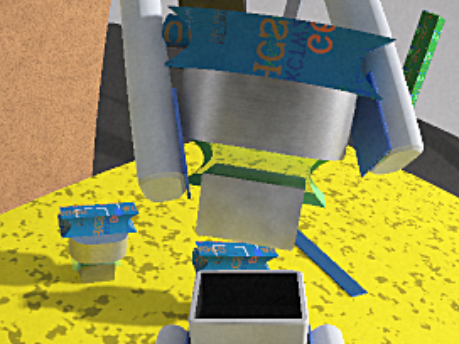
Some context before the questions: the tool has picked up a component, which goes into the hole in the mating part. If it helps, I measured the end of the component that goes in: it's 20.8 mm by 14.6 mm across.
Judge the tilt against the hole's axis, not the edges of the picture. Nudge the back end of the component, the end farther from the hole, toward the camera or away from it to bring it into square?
Toward the camera
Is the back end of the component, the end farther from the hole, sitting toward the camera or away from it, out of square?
Away from it
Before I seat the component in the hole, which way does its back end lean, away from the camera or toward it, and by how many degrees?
Away from the camera, by 13 degrees.
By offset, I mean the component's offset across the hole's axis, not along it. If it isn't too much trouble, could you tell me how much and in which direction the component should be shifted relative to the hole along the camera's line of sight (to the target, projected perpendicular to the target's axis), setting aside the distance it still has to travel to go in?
4 mm toward the camera
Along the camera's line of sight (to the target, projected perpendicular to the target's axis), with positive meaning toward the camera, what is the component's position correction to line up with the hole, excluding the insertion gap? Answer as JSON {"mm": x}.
{"mm": 4}
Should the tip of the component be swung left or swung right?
It should be swung right.
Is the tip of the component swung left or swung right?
It's swung left.
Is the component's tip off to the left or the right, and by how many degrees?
The left, 9°
